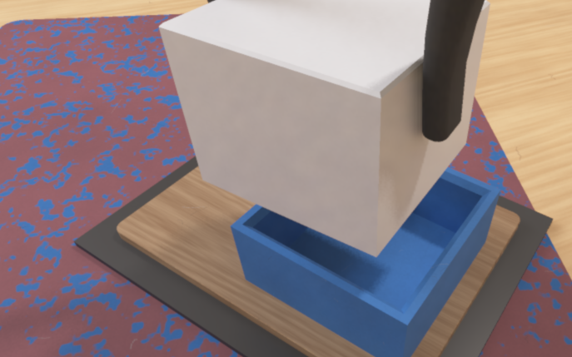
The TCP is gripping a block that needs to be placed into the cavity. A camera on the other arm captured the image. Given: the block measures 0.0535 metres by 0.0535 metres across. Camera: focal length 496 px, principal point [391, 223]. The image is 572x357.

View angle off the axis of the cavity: 44 degrees
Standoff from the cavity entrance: 21.9 mm
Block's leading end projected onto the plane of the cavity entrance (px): [344, 215]

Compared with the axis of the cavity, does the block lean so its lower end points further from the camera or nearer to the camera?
Nearer

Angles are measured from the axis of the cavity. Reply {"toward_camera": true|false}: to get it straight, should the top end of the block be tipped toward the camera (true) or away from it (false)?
{"toward_camera": true}

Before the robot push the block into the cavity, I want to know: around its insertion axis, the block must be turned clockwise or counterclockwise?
Clockwise

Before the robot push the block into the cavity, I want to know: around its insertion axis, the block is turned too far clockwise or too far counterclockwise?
Too far counterclockwise

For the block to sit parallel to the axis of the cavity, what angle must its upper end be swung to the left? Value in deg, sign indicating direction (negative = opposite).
0

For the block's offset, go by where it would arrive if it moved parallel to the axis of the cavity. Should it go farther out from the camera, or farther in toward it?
Farther out from the camera, 3.9 mm.

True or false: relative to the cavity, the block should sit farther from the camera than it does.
True

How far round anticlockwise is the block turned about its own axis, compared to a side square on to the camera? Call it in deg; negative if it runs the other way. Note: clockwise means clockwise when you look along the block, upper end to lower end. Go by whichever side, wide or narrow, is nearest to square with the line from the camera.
-34

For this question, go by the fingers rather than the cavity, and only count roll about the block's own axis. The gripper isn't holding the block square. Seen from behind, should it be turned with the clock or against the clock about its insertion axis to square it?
It should be turned with the clock.

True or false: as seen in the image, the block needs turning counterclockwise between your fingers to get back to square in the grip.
False
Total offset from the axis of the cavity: 10.0 mm
